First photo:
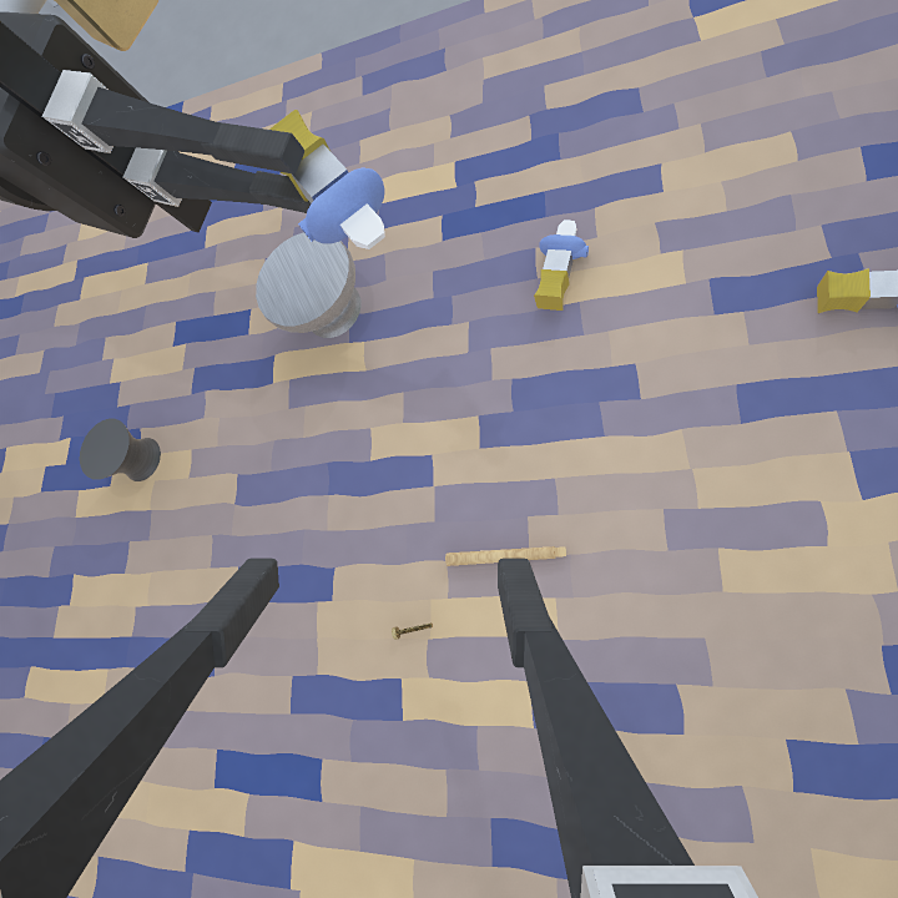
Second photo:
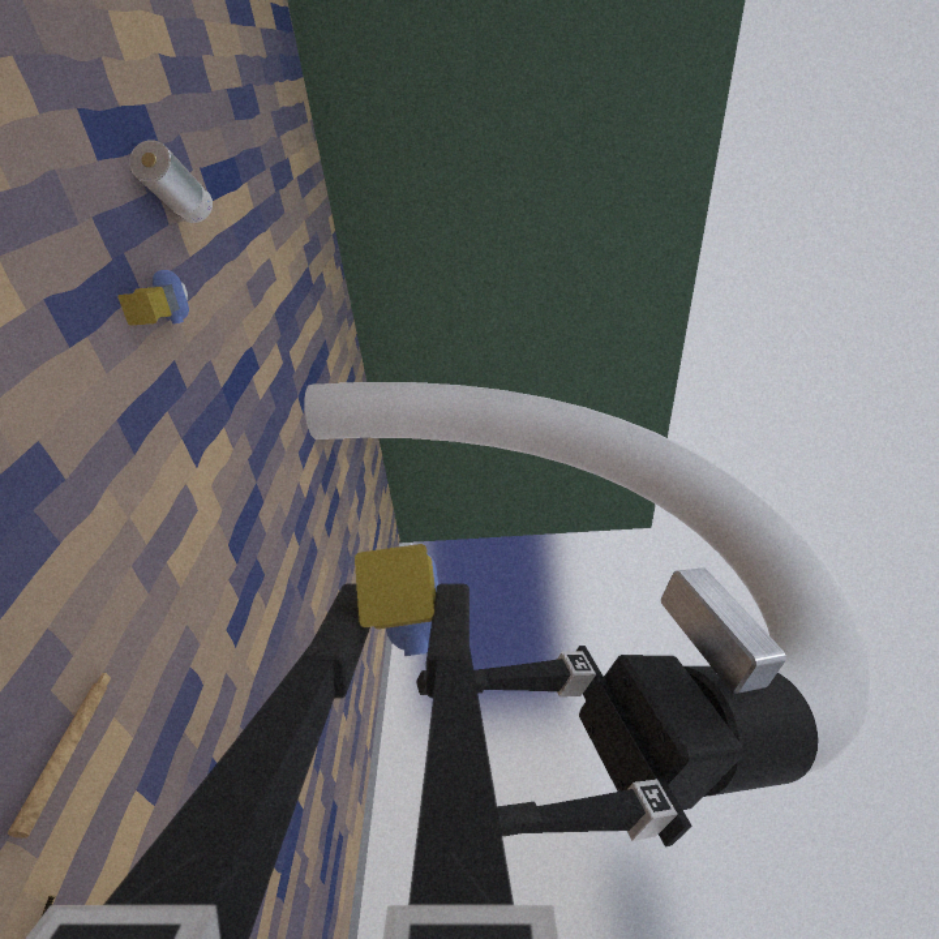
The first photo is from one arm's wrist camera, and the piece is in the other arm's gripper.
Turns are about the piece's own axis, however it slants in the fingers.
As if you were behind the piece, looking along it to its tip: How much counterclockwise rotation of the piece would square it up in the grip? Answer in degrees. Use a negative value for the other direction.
-8
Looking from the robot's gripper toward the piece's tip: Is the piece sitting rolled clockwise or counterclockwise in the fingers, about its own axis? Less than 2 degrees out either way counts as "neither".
counterclockwise
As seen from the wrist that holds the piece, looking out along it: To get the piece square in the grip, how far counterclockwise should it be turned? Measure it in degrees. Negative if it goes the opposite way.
-8
